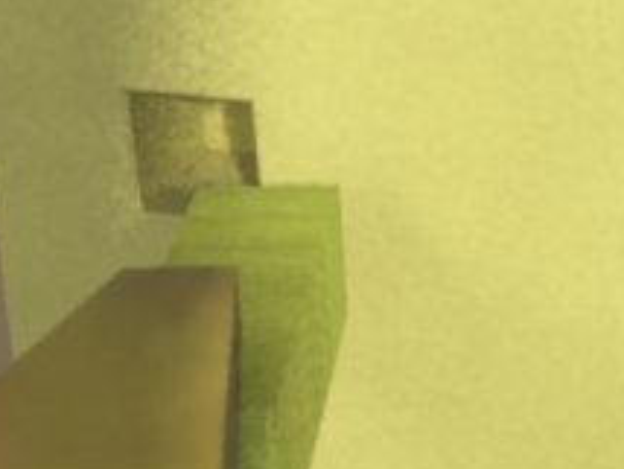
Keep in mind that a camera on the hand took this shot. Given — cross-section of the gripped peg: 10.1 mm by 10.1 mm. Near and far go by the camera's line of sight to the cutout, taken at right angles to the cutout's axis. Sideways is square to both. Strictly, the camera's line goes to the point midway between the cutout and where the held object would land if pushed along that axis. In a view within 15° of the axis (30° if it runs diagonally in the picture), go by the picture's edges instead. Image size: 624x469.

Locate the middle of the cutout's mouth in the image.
(193, 160)
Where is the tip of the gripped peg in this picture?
(274, 248)
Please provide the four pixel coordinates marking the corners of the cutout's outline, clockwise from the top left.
(124, 92), (248, 104), (261, 227), (139, 213)
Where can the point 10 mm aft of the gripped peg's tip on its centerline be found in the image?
(253, 310)
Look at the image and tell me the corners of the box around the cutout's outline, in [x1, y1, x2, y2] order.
[124, 92, 261, 227]
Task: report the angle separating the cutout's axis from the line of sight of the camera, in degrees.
38.5
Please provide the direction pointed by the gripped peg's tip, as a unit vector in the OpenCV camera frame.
[-0.01, -0.24, 0.97]
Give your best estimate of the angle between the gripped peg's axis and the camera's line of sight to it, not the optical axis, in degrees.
25.5
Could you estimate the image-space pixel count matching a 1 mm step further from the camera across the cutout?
10.5
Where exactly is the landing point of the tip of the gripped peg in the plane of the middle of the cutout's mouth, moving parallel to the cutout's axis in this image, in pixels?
(321, 194)
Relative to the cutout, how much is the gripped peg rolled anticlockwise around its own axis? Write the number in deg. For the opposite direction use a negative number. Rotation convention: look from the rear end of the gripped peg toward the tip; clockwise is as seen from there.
0.0
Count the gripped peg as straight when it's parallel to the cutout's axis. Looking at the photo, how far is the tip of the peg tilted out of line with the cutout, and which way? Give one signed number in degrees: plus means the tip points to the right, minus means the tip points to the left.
-9.0°
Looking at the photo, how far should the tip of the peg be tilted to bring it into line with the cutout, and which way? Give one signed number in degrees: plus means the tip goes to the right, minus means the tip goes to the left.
9.0°
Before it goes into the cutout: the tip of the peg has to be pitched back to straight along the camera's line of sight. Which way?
Toward the lens
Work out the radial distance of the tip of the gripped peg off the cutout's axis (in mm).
10.6
